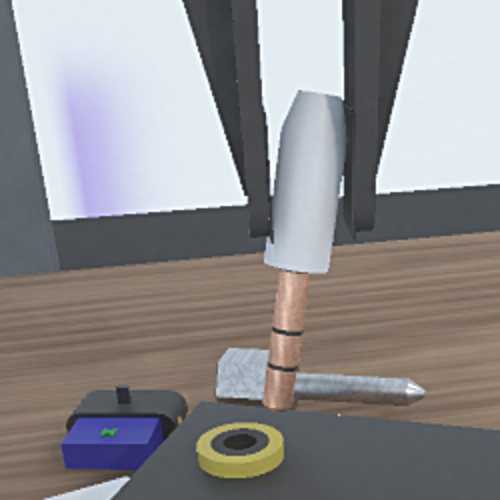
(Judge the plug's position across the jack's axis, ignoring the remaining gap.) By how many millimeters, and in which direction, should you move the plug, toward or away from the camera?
7.7 mm toward the camera

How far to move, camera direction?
7.7 mm toward the camera.

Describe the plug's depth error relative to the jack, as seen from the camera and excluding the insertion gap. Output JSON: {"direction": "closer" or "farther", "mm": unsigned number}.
{"direction": "farther", "mm": 7.7}

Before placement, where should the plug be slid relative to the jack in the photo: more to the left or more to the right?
It should be slid more to the left.

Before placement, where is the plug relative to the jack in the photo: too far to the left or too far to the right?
It's too far to the right.

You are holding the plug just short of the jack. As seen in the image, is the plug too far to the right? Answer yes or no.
Yes

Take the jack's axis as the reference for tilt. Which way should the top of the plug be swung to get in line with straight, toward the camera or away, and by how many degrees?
Toward the camera, 8°

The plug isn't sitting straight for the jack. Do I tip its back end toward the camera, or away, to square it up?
Toward

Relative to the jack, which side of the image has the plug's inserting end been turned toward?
Left

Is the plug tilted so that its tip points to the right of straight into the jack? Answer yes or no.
no
